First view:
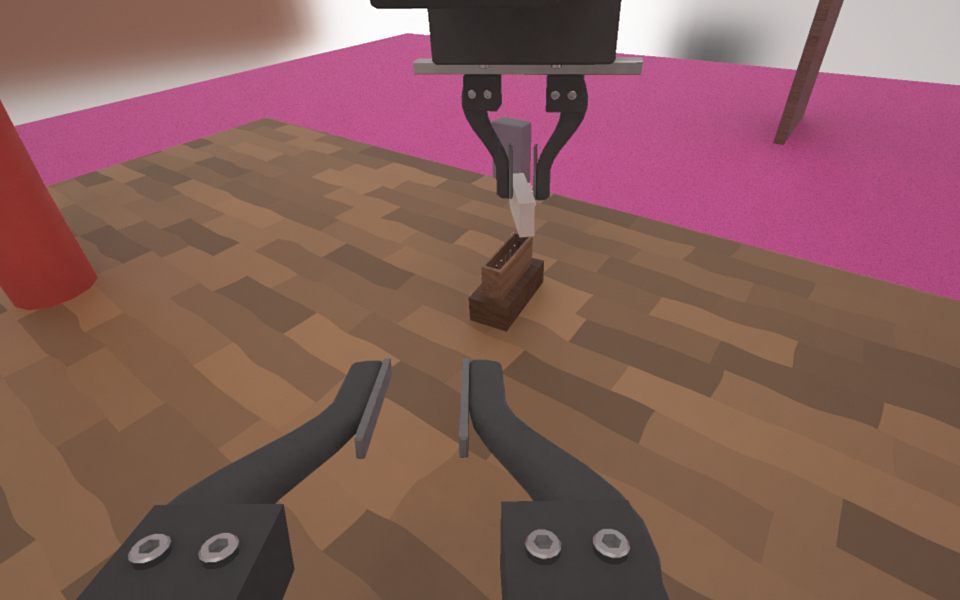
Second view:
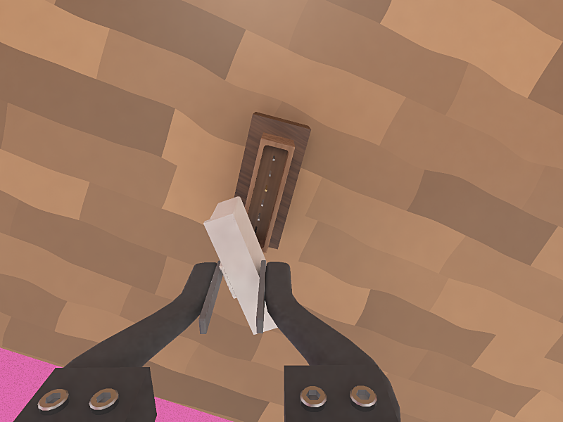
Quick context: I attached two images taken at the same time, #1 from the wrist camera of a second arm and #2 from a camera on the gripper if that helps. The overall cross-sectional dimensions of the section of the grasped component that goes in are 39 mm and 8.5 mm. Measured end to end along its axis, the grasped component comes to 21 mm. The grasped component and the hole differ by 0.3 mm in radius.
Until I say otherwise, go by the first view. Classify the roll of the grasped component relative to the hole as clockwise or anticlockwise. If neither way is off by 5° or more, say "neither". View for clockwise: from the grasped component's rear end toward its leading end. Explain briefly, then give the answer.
Across its leading end, its midline runs from (514, 221) to (528, 220)
Matched to the hole, that would run from (514, 219) to (528, 222)
So it's rolled about 34° anticlockwise
=> Anticlockwise
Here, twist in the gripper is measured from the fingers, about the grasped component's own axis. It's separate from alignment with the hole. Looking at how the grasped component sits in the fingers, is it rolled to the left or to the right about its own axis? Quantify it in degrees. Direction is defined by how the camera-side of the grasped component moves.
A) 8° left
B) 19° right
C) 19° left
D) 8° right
B
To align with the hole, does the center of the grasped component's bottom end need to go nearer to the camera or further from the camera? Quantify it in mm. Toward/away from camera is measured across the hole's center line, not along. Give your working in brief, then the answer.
The first view: leading end at (521, 220), hole at (508, 250)
The second view: leading end at (248, 248), hole at (263, 199)
Let g be the gap along the axis, d the offset away from the first view's camera, and s the offset to the right in the first view
s ≈ 7.7 mm
In the first view it looks 17.4 mm out along the axis: 0.85 g + 0.53 d - 0.01 s = 17.4
In the second view it looks 18.3 mm out along the axis: 0.29 g + 0.9 d + 0.33 s = 18.3
Solving: g = 12.1 mm, d = 13.6 mm
=> Nearer, 13.6 mm
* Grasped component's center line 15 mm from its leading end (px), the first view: (521, 197)
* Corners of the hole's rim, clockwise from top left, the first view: (515, 233), (529, 236), (499, 269), (485, 265)
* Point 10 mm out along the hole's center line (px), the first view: (508, 235)
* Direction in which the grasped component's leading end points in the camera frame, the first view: [0.05, 0.80, 0.59]
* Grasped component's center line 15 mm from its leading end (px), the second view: (245, 268)
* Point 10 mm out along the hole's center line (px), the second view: (262, 207)
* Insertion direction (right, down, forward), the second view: [0.00, -0.33, 0.94]
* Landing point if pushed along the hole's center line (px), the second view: (251, 235)
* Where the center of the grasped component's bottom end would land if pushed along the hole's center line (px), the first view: (521, 238)
